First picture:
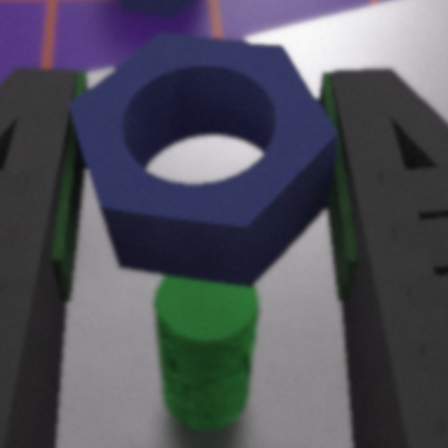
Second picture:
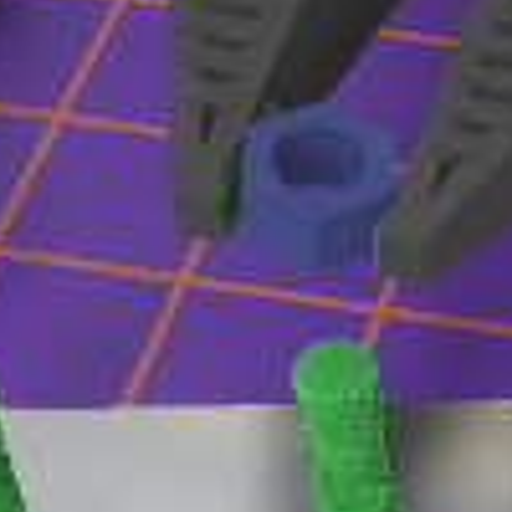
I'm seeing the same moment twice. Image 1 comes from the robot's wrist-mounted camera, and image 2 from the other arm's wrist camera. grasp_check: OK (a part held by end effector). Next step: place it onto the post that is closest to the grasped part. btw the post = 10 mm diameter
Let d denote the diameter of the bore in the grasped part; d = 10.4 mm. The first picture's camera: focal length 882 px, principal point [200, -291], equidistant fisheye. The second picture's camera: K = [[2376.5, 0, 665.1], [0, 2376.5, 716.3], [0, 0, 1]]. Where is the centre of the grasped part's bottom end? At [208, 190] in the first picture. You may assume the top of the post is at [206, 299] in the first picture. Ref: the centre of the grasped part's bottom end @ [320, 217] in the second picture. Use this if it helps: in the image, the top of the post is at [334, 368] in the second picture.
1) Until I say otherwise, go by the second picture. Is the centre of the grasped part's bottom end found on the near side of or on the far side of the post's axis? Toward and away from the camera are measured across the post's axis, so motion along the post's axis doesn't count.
Far side
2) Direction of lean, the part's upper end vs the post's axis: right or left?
Right
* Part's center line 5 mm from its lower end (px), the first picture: [203, 151]
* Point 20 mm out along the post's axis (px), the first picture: [208, 179]
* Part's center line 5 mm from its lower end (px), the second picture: [319, 183]
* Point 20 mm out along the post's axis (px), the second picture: [315, 241]
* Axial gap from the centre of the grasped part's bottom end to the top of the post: 21.5 mm
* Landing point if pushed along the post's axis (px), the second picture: [340, 355]
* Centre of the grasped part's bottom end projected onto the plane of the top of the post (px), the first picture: [207, 318]
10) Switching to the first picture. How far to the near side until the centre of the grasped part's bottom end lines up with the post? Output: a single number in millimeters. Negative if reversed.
-2.1
